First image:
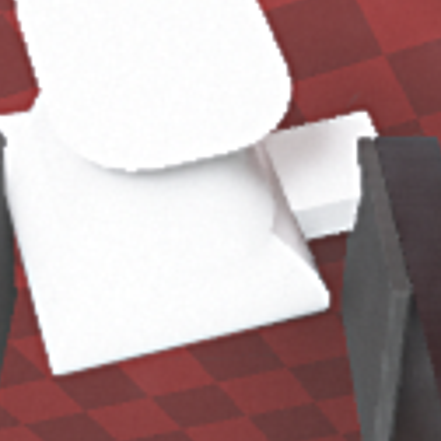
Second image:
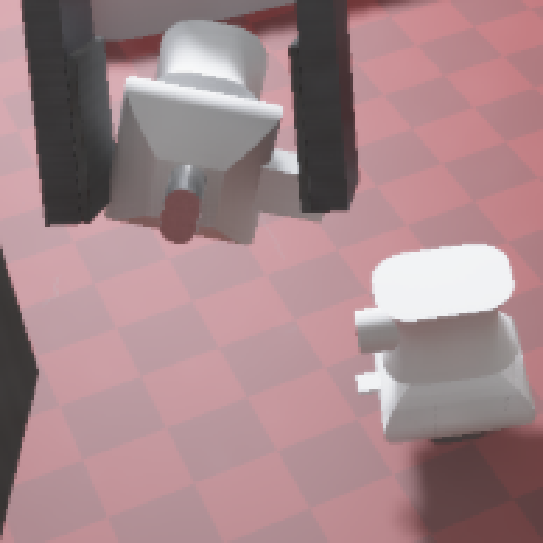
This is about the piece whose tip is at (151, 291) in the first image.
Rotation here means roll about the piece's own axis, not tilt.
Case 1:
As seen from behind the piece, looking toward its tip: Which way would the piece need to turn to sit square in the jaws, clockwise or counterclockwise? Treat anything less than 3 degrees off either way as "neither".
Clockwise

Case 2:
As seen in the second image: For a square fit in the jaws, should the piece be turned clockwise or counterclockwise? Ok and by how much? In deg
Counterclockwise, 17 degrees

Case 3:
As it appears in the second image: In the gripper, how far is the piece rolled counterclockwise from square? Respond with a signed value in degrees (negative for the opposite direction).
-17
